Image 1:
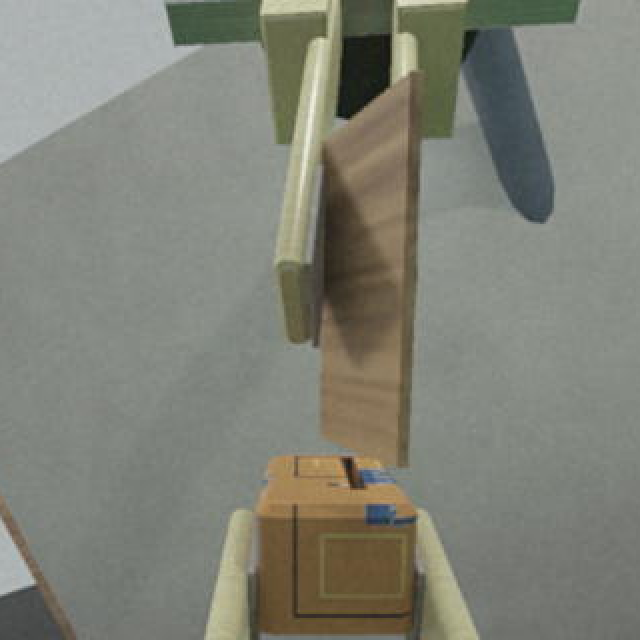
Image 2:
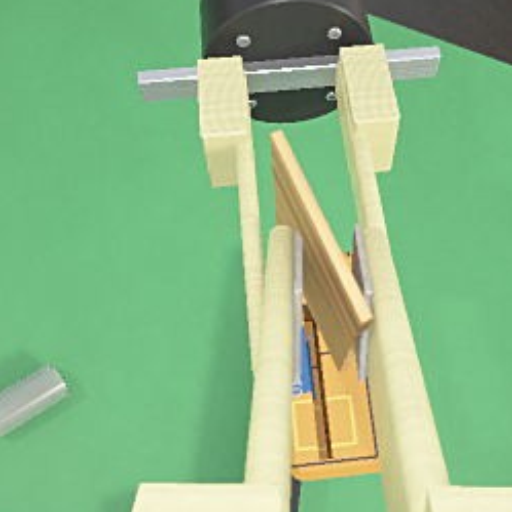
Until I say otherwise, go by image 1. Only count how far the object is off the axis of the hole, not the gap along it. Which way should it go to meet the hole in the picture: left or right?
Left

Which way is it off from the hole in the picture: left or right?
Right

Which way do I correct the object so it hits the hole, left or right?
left

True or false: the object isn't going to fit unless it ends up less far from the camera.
False

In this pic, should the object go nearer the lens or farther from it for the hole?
Farther
